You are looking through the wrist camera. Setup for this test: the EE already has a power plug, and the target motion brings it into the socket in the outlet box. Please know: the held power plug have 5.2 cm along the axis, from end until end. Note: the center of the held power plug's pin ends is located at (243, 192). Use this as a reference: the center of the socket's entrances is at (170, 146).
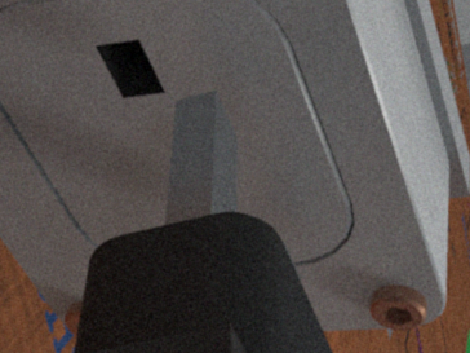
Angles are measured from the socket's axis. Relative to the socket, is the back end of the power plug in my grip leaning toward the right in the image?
Yes
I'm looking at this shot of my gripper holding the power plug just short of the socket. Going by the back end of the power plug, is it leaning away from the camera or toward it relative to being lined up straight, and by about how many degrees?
Toward the camera, 6°
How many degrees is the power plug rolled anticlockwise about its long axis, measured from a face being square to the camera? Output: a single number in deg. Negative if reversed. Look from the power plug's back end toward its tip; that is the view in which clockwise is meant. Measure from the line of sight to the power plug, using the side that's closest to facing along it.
+19
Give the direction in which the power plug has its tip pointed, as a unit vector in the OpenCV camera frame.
[0.00, -0.60, 0.80]
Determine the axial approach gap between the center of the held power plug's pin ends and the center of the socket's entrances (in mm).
4 mm
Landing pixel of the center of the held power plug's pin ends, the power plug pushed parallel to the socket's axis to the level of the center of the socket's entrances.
(250, 163)
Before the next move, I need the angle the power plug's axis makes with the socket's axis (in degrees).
11 deg
